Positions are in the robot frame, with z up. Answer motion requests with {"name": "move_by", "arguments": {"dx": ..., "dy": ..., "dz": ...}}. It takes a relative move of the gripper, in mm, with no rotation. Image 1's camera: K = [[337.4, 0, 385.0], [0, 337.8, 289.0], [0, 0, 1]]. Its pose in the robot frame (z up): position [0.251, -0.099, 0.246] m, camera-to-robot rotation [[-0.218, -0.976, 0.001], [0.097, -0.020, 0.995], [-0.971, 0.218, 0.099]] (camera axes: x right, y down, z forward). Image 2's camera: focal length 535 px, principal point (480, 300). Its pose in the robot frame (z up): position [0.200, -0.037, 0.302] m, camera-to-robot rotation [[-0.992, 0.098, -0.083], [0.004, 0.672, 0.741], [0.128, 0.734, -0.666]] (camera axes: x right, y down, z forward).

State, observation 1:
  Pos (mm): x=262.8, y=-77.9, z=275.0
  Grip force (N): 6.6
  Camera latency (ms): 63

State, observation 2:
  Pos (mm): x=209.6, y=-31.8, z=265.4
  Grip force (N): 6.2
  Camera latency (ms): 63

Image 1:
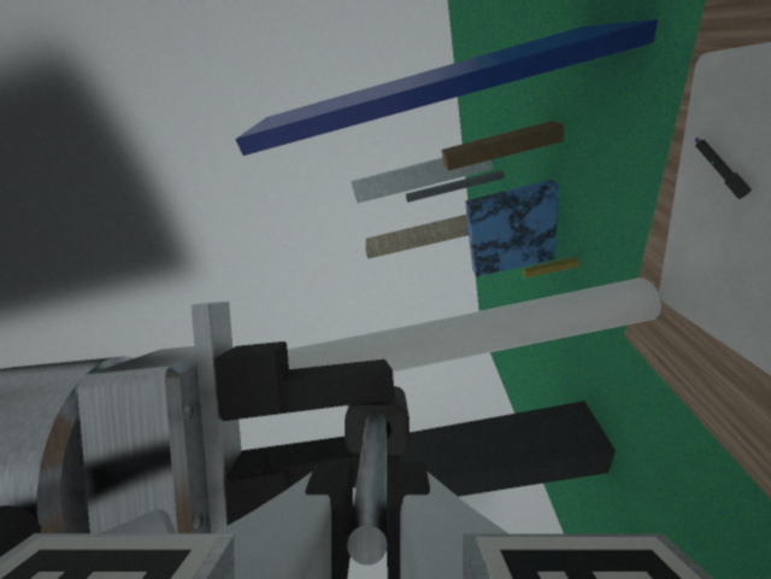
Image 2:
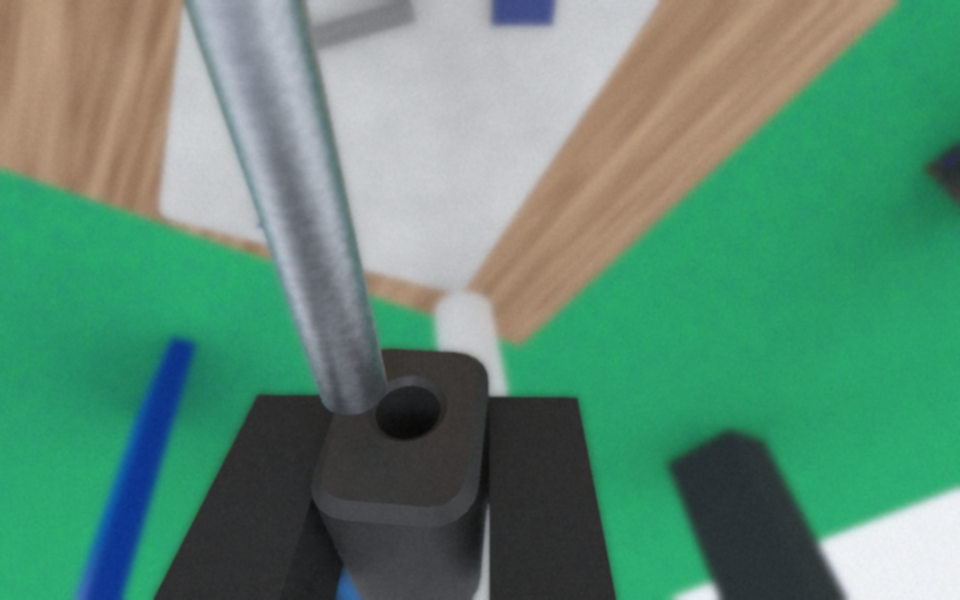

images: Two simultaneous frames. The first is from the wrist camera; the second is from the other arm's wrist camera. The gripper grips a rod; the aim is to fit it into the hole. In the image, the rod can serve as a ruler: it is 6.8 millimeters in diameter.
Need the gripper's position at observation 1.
x=262.8, y=-77.9, z=275.0
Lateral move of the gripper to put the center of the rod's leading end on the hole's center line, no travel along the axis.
{"name": "move_by", "arguments": {"dx": -5.0, "dy": 0.0, "dz": -0.5}}
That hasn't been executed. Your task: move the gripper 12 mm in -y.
{"name": "move_by", "arguments": {"dx": 0.0, "dy": -12.0, "dz": 0.0}}
